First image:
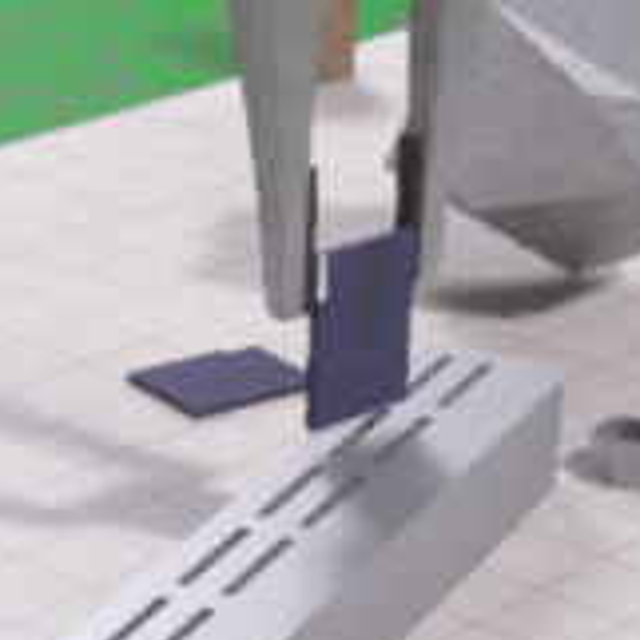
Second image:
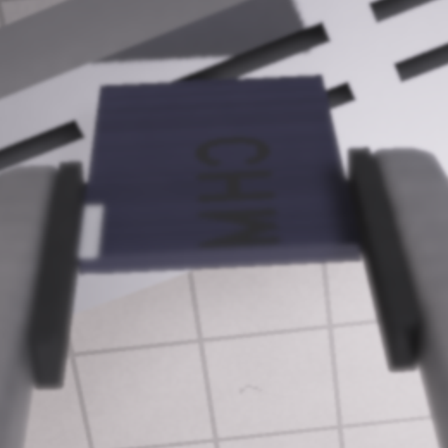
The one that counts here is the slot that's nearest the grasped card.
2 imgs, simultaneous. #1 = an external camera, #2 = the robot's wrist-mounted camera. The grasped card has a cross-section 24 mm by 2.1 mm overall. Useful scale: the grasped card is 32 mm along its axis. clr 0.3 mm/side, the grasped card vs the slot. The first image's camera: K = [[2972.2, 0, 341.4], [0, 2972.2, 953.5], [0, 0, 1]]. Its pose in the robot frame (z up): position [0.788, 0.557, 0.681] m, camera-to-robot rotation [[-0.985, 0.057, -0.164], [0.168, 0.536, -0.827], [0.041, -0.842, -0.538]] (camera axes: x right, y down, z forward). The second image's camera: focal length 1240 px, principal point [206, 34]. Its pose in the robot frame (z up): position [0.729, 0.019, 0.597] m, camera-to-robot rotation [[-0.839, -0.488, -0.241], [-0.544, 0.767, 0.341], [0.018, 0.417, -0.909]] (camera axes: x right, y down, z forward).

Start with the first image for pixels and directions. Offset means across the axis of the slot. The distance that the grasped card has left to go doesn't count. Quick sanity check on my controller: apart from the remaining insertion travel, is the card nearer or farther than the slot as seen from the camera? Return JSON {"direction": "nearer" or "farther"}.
{"direction": "nearer"}
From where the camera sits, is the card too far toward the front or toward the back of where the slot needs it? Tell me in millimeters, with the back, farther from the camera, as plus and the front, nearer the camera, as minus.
-1.1 mm
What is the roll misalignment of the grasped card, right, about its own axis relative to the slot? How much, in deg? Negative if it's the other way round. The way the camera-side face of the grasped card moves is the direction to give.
-21
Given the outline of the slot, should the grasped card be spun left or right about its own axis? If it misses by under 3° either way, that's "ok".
Right
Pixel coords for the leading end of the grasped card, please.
[356, 415]
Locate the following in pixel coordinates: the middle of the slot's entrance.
[360, 431]
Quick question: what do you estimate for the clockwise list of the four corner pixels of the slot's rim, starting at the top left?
[325, 454], [381, 407], [394, 410], [339, 457]
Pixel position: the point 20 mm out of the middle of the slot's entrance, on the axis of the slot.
[365, 324]
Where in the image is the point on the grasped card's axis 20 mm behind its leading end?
[361, 307]
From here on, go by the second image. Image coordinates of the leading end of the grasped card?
[211, 87]
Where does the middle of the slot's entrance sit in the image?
[223, 72]
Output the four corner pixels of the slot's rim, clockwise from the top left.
[117, 102], [322, 21], [331, 41], [127, 121]
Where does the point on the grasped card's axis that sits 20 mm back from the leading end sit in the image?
[216, 184]
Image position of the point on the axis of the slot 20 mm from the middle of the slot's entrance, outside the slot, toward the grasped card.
[229, 164]
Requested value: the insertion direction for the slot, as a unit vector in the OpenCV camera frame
[-0.02, -0.42, 0.91]
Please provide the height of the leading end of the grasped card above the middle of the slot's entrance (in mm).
3.5
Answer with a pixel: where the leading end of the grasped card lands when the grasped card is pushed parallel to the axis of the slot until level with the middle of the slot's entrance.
[210, 73]
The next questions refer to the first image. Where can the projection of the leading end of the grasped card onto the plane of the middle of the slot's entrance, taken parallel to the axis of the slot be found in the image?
[355, 433]
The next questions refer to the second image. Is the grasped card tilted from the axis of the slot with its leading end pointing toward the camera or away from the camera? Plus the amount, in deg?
0°
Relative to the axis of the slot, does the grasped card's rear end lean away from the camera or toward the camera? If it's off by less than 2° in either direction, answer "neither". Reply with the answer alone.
neither
